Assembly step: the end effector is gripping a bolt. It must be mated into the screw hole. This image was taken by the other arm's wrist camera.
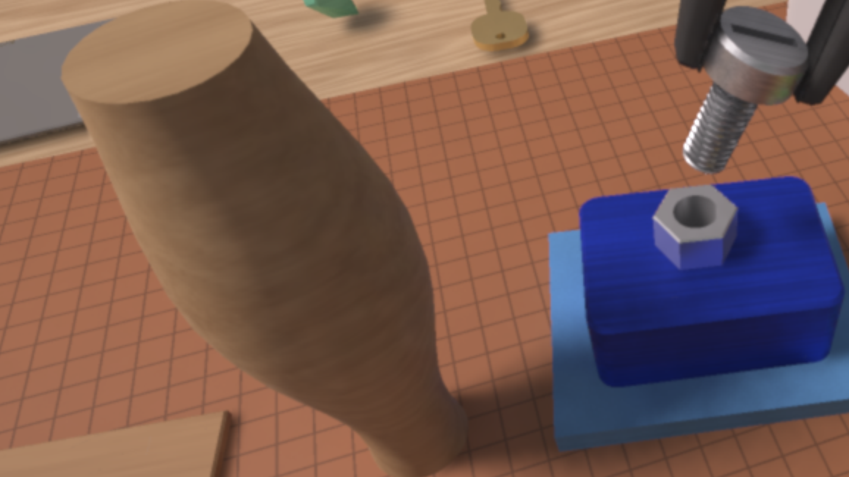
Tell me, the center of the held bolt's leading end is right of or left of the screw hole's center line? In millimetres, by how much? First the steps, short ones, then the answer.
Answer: Tip at (703, 158), screw hole at (695, 211)
Gap along the axis ≈ 15.9 mm
Pushed straight in, it lands at (703, 210)
Its miss has a component of 8.1 px right
Scale that way ≈ 4.4 px/mm
Offset = 8.1 / 4.4 = 1.8 mm
So: right, 1.8 mm

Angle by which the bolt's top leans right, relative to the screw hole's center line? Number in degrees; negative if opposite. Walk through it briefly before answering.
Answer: Tip at (703, 158)
30 mm back along its center line: (762, 40)
If it were straight, that would be at (704, 32)
The difference has a component of 58.8 px right
At about 5.6 px/mm, that's 58.8 / 5.6 = 10.5 mm
Its top leans asin(10.5 / 30) = 20° that way, so its tip points left
So: 20

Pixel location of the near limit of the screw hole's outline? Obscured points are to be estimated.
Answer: (695, 228)

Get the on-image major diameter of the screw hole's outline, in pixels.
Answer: 45 px

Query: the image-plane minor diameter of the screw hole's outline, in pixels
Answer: 33 px

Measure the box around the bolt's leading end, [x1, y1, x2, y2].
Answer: [682, 142, 725, 175]

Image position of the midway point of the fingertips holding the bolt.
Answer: (745, 79)

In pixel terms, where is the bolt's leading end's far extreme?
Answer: (703, 143)

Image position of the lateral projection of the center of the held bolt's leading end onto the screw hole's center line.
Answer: (695, 159)
